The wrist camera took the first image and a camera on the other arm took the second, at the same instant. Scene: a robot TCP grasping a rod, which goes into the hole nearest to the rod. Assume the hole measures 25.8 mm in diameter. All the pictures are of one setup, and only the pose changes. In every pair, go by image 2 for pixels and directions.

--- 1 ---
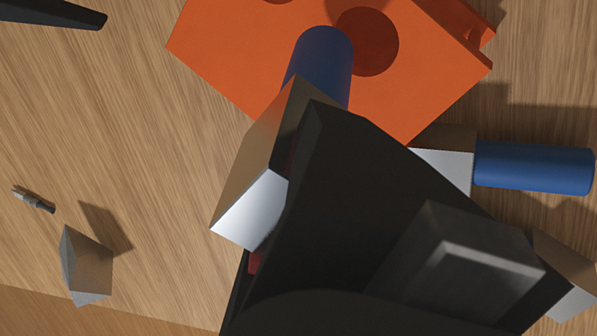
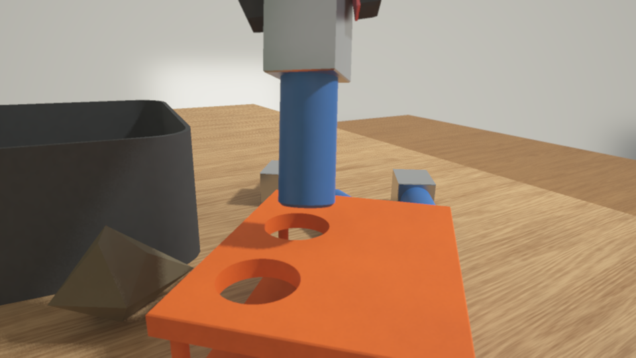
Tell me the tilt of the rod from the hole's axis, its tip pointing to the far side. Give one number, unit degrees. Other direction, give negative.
-14

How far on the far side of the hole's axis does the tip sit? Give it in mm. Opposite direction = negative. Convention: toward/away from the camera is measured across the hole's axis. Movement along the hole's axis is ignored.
-9.8

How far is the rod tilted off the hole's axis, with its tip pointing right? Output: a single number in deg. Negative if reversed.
-1

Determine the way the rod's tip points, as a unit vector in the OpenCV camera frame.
[-0.02, 1.00, 0.06]

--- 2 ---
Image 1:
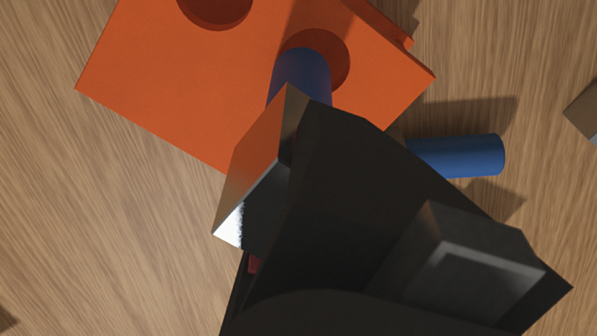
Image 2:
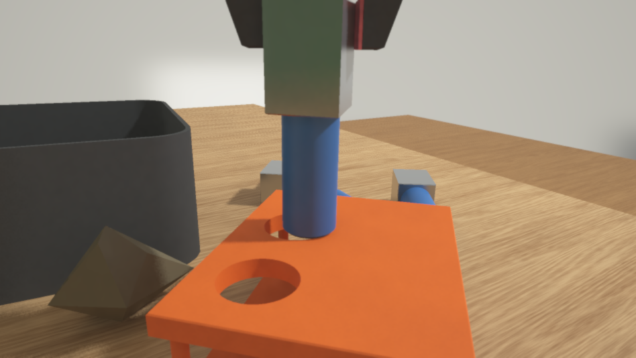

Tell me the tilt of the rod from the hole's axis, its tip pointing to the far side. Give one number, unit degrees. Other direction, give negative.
+2

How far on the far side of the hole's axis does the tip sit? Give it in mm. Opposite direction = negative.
-2.9

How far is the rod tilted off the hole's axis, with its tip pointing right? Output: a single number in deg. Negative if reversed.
0

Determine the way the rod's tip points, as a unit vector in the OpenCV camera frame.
[-0.02, 0.94, 0.34]

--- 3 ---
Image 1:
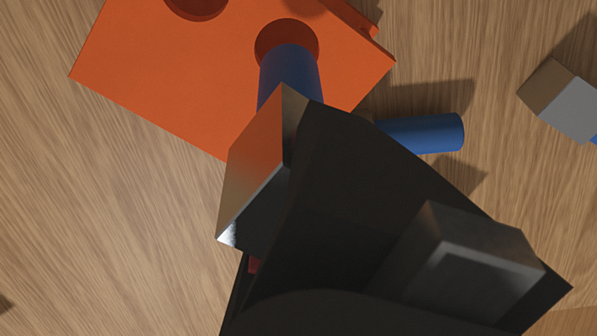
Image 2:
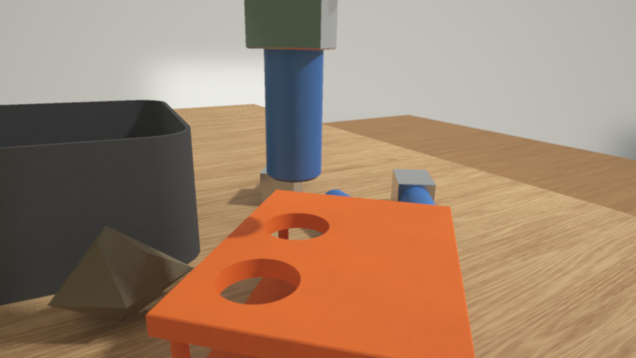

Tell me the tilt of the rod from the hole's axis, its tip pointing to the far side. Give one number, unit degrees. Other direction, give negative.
0

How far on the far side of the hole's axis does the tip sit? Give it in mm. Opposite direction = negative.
0.0

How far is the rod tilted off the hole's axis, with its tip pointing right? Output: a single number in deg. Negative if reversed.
0

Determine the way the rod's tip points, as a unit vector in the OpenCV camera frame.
[-0.02, 0.95, 0.31]

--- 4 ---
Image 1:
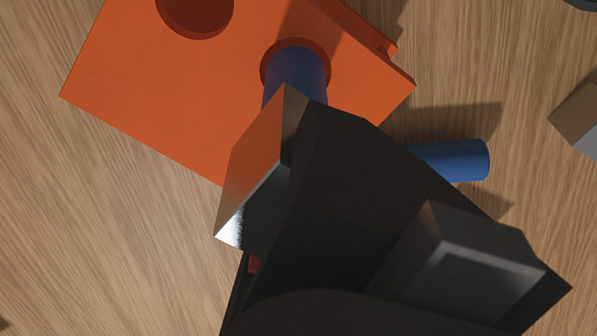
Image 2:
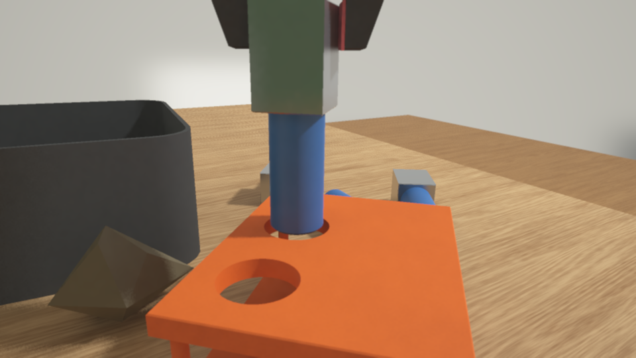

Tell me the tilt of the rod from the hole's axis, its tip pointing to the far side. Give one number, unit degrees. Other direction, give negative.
0

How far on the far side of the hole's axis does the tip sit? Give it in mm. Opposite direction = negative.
0.0

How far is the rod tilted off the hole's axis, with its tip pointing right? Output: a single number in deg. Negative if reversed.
0

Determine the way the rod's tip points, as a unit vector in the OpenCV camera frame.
[-0.02, 0.95, 0.30]

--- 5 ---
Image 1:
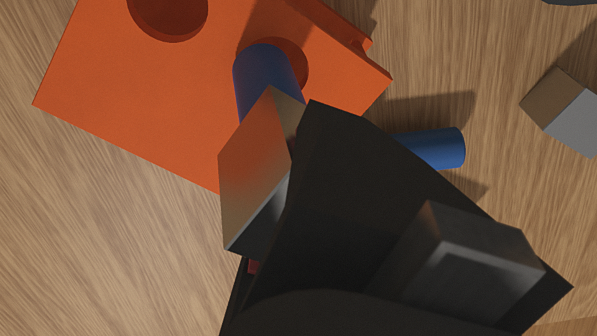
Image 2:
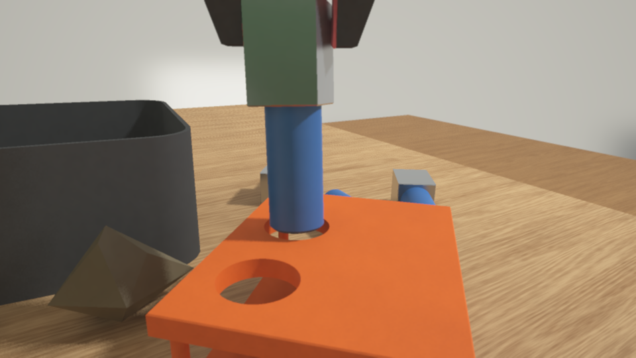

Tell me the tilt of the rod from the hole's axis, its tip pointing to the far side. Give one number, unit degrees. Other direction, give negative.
-6

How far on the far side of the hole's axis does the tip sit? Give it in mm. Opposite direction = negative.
-4.4

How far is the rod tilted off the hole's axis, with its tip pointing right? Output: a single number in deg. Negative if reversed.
+2

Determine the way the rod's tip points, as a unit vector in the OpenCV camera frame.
[0.02, 0.98, 0.20]

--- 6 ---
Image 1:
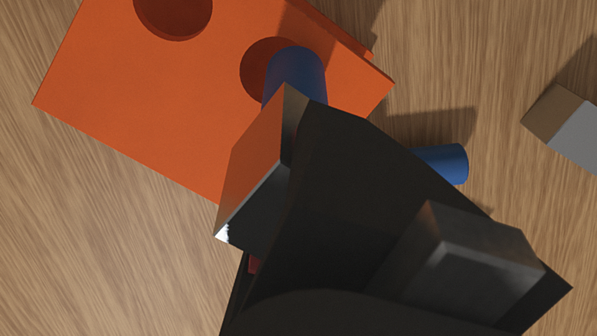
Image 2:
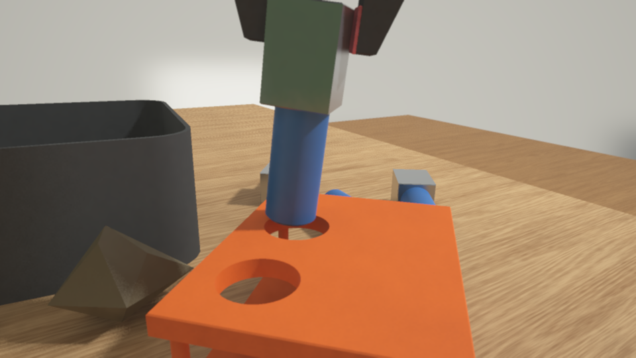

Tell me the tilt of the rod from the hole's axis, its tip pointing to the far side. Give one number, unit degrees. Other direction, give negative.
+2

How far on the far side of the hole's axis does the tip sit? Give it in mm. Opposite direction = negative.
+6.6

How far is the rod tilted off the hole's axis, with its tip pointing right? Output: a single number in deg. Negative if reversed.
-6

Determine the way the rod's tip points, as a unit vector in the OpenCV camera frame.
[-0.12, 0.94, 0.33]
